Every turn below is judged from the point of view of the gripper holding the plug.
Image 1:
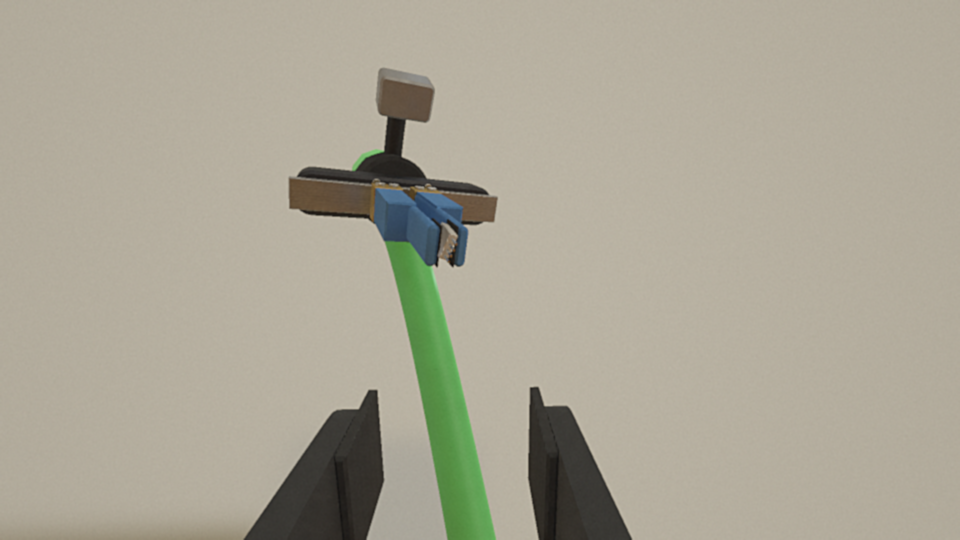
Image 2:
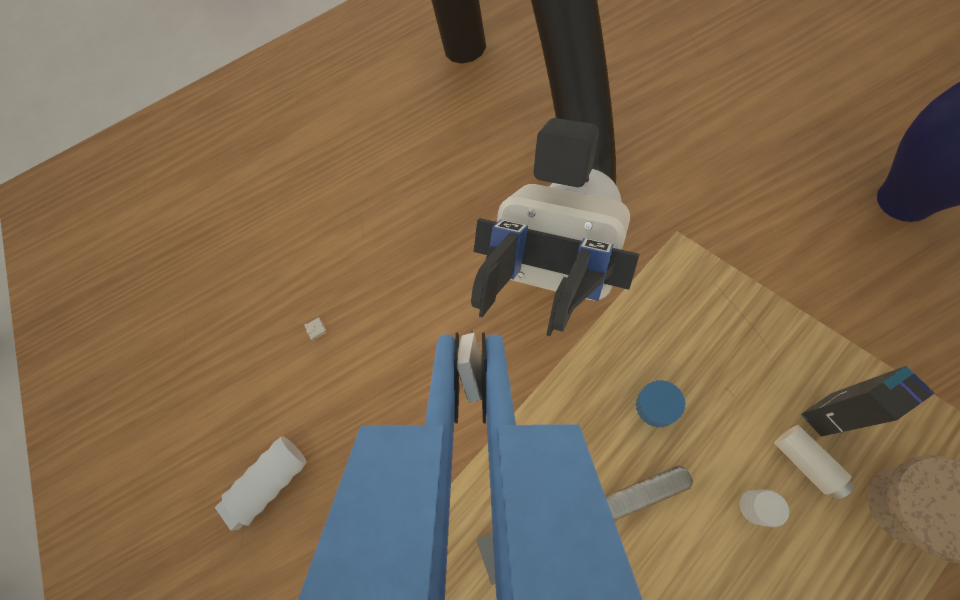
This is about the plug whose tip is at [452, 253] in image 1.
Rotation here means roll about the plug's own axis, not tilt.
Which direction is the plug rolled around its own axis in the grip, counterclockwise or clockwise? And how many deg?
counterclockwise, 16°
